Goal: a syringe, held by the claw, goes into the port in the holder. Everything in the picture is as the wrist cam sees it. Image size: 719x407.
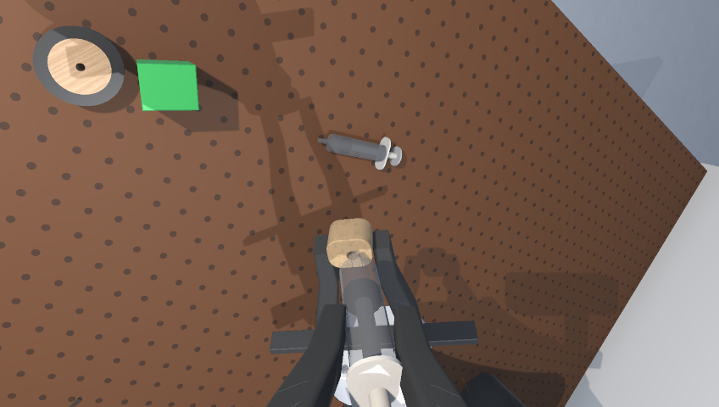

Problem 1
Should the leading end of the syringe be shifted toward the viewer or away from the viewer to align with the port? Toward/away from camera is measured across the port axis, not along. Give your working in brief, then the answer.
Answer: Tip at (355, 253), port at (352, 255)
Gap along the axis ≈ 6.9 mm
Pushed straight in, it lands at (356, 243)
Its miss has a component of 12.5 px toward the viewer
Scale that way ≈ 1.67 px/mm
Offset = 12.5 / 1.67 = 7.5 mm
So: away
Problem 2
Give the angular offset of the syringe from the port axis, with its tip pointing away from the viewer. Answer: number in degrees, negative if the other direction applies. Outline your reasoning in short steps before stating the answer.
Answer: Tip at (355, 253)
50 mm back along its center line: (370, 345)
If it were straight, that would be at (349, 351)
The difference has a component of 5.6 px toward the viewer
At about 1.87 px/mm, that's 5.6 / 1.87 = 3.0 mm
Its back end leans asin(3.0 / 50) = 3° that way, so its tip points away from the viewer
So: 3
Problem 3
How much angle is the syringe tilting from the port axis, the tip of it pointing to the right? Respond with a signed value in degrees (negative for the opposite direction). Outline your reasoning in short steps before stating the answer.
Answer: Tip at (355, 253)
50 mm back along its center line: (370, 345)
If it were straight, that would be at (349, 351)
The difference has a component of 20.7 px to the right
At about 2.96 px/mm, that's 20.7 / 2.96 = 7.0 mm
Its back end leans asin(7.0 / 50) = 8° that way, so its tip points to the left
So: -8
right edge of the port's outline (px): (358, 256)
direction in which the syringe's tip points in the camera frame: [-0.11, -0.52, 0.85]
